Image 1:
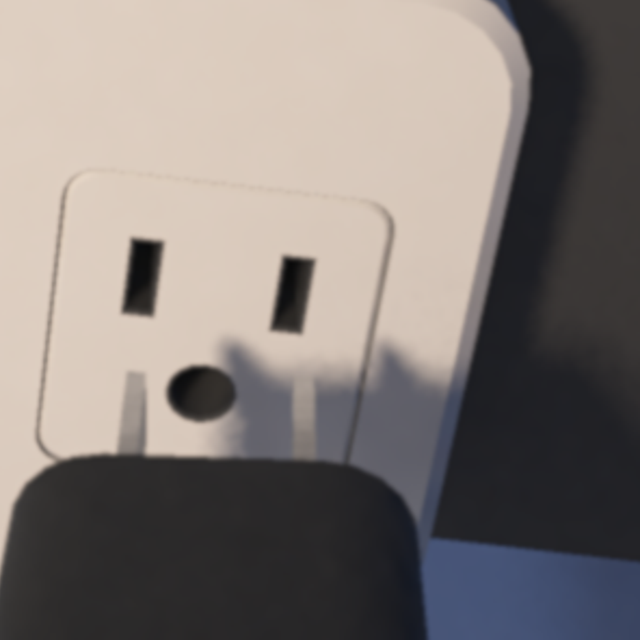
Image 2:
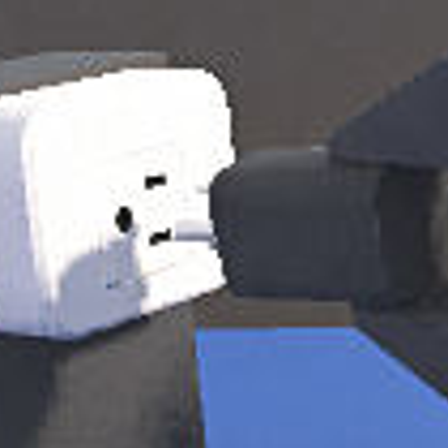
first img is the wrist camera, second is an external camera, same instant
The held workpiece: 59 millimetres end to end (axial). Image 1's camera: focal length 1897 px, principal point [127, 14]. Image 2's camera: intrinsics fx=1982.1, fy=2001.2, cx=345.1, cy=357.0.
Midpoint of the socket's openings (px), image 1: [209, 337]
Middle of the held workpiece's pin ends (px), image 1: [219, 459]
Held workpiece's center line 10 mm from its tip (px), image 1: [215, 546]
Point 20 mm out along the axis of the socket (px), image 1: [209, 489]
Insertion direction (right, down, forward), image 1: [0.04, -0.42, 0.91]
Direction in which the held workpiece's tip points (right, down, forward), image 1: [0.07, -0.42, 0.91]
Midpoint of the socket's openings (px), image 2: [142, 214]
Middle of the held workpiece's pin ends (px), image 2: [194, 221]
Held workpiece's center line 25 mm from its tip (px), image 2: [284, 223]
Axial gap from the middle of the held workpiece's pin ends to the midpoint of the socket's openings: 15.6 mm
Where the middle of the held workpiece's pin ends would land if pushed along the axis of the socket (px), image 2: [141, 218]
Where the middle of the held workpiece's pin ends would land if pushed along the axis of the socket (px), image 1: [218, 344]
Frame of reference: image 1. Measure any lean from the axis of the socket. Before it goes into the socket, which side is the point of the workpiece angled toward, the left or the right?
It's angled toward the right.
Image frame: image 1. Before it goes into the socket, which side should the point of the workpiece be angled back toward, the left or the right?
It should be angled back toward the left.
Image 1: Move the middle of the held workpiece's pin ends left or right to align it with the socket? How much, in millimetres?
0.8 mm left
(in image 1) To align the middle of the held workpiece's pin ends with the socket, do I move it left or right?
Left
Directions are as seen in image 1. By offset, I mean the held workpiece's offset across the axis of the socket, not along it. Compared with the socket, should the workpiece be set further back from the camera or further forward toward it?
Further forward
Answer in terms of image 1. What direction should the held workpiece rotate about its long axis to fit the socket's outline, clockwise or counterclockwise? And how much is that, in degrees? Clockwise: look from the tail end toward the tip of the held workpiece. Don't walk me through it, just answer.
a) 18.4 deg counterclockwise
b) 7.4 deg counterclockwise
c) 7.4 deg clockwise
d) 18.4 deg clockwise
c
